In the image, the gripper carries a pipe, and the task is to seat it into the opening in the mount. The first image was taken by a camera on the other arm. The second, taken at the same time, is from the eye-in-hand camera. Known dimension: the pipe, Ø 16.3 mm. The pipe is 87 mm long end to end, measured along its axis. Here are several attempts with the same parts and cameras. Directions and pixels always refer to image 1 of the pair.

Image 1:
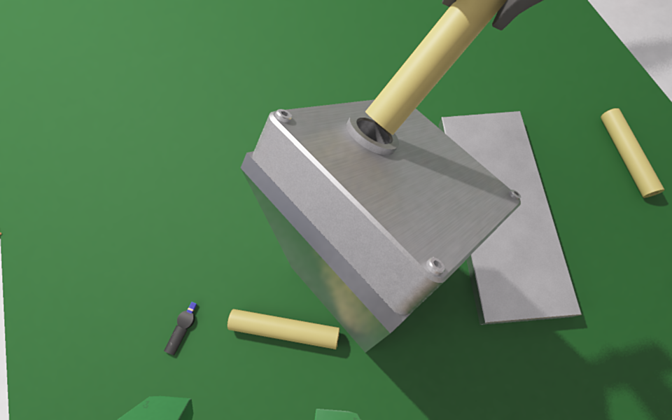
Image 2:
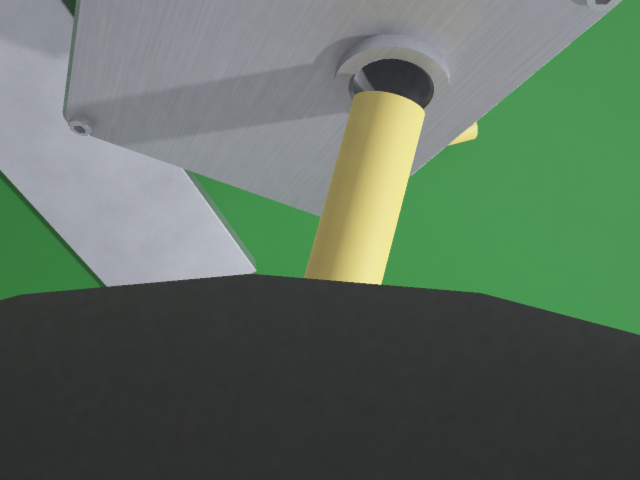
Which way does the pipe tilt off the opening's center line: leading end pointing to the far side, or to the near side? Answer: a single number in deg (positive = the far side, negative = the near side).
-20.6
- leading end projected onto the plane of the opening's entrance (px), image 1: (375, 129)

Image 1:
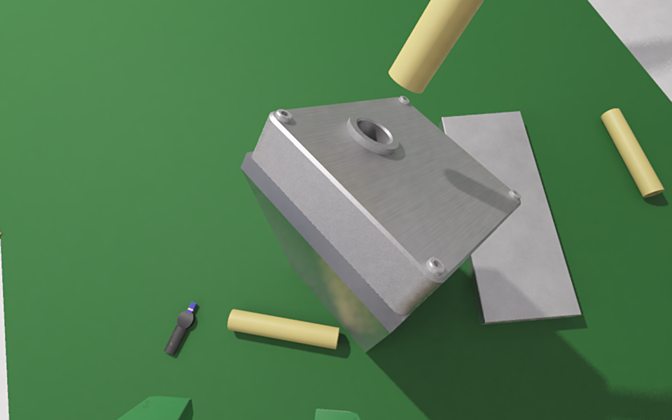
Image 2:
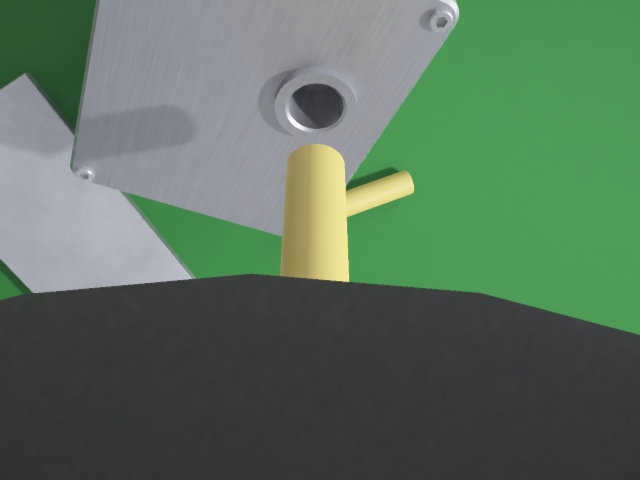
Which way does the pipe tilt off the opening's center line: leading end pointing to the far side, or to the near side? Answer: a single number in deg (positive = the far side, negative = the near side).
0.0
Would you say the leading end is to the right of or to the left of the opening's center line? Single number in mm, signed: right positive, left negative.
0.0
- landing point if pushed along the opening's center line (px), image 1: (374, 130)

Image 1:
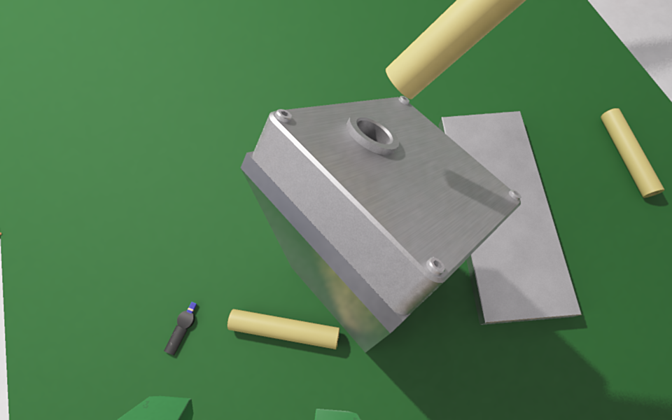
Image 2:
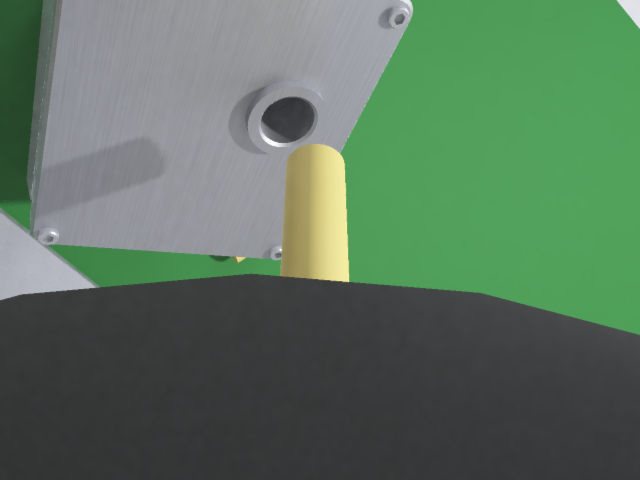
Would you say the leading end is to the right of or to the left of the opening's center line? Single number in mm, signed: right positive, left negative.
-1.7
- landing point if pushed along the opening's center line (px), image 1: (370, 130)

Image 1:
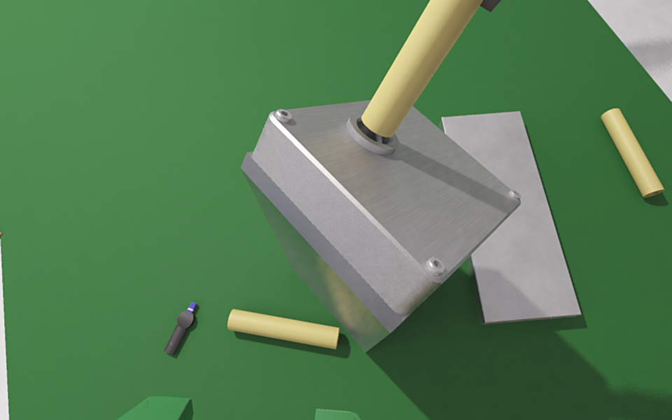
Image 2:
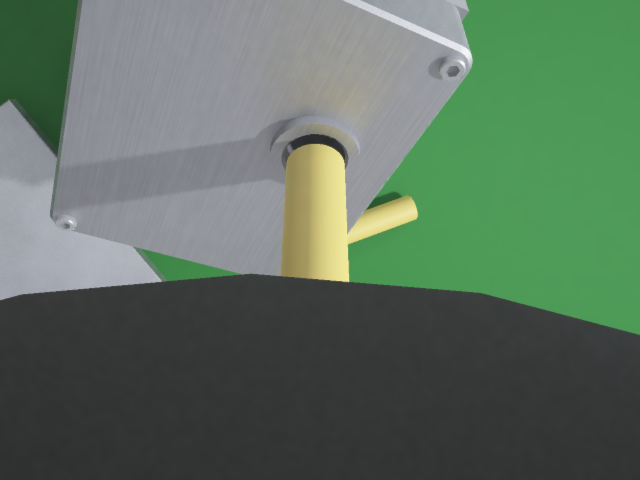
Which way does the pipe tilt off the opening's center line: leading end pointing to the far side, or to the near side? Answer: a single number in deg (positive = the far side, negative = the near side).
0.0
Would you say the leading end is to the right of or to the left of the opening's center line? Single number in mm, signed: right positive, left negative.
-0.2
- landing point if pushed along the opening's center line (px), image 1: (374, 130)
